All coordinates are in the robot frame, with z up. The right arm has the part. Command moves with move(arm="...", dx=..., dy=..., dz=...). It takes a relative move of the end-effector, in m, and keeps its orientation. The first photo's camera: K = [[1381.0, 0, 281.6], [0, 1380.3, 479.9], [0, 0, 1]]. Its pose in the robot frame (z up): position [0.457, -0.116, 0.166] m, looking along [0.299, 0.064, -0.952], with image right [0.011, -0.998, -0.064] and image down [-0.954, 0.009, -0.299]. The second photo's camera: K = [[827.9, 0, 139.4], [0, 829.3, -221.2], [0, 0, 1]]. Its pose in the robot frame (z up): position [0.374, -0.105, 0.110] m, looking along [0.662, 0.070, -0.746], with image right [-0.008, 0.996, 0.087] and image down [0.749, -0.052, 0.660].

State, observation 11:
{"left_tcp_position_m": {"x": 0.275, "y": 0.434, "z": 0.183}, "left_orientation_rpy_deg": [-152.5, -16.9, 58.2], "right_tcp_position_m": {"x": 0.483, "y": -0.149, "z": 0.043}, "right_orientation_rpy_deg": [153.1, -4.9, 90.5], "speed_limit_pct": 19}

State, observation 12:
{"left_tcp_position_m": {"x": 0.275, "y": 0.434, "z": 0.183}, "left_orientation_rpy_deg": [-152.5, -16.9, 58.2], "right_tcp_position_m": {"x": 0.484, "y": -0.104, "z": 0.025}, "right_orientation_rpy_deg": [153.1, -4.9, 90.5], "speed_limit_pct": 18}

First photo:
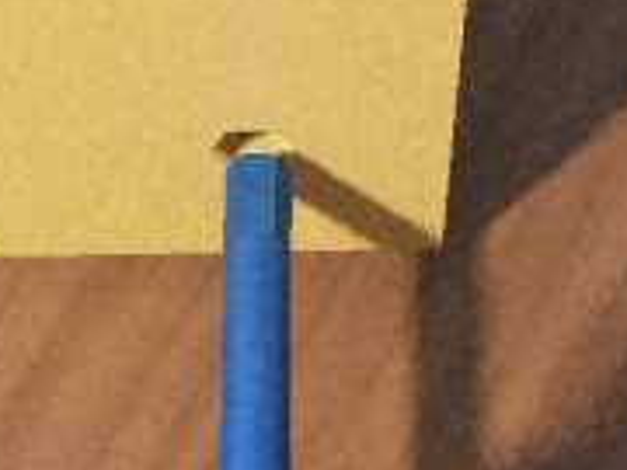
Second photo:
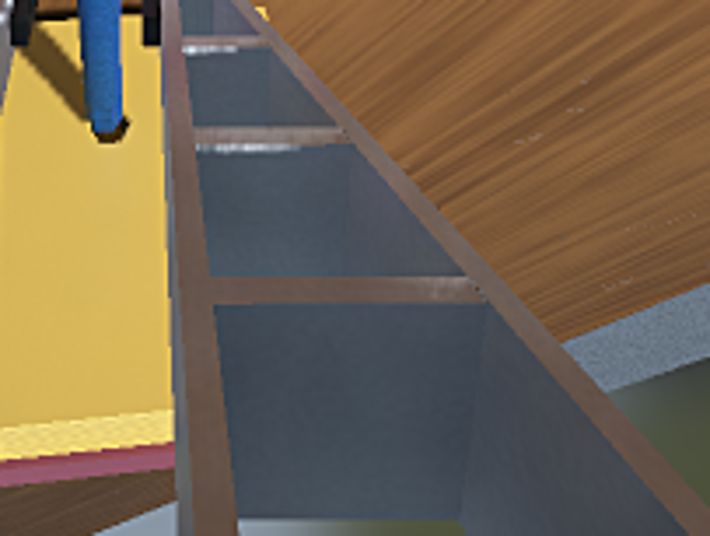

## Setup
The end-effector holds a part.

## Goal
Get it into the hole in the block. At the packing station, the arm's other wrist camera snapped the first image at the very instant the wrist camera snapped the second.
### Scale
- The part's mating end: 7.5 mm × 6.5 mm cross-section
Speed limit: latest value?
18%
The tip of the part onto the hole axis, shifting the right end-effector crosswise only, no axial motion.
move(arm="right", dx=0.000, dy=0.001, dz=0.000)
